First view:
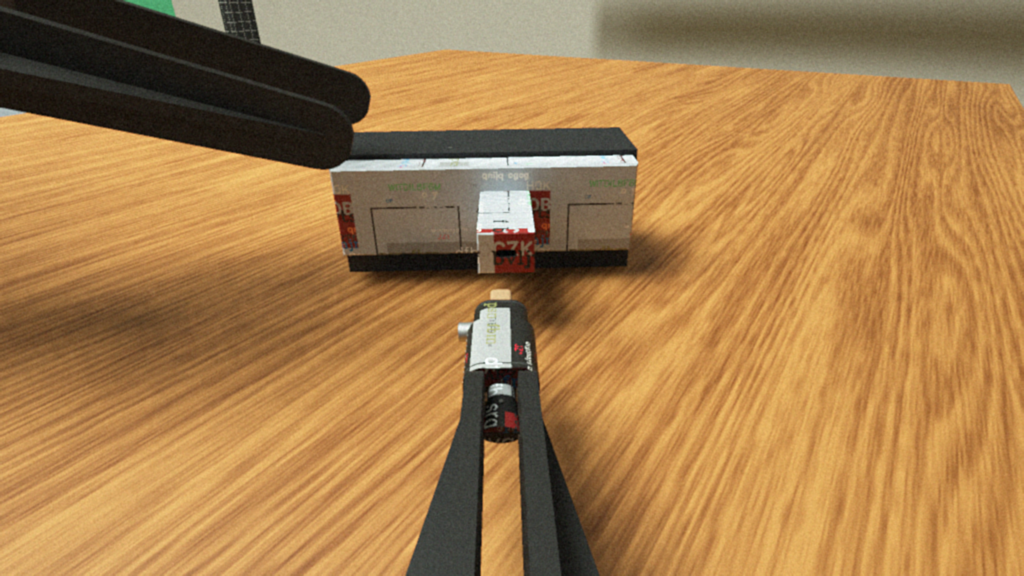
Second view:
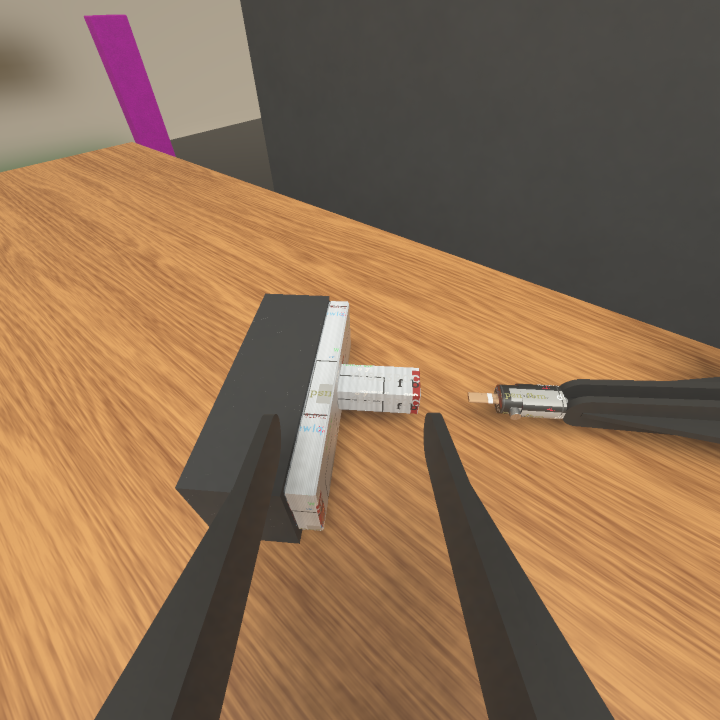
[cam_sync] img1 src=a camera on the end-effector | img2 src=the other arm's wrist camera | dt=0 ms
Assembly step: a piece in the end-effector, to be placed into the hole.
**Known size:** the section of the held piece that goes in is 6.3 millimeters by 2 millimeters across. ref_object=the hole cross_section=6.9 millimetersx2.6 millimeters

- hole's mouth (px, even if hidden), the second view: (418, 390)

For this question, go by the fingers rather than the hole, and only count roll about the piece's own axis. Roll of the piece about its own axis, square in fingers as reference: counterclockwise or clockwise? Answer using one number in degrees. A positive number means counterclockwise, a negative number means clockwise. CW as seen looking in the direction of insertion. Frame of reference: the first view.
0
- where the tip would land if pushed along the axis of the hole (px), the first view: (500, 255)
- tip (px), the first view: (501, 292)
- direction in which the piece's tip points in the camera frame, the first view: [-0.02, -0.47, 0.88]

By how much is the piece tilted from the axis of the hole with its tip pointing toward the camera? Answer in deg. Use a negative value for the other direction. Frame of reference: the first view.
0
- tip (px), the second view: (468, 397)
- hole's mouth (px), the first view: (506, 253)
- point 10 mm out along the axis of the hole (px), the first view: (506, 266)

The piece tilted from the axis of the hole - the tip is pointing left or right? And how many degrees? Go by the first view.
0°

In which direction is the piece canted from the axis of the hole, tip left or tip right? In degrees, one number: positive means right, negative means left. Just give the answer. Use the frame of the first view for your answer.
0

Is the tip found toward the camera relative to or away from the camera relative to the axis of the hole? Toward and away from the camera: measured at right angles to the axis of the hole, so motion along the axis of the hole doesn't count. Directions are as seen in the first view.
away

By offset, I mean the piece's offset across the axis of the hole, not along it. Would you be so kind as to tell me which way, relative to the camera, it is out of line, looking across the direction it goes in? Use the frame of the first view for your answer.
Away from the camera
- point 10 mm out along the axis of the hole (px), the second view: (437, 391)
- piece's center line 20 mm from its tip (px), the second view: (507, 399)
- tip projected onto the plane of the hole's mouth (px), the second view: (418, 394)

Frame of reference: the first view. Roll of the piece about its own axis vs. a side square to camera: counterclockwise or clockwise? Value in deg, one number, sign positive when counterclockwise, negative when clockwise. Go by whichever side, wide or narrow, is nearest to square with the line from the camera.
0
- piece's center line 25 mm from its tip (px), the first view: (501, 338)

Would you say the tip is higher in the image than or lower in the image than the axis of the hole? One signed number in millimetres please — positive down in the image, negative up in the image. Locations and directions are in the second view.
2
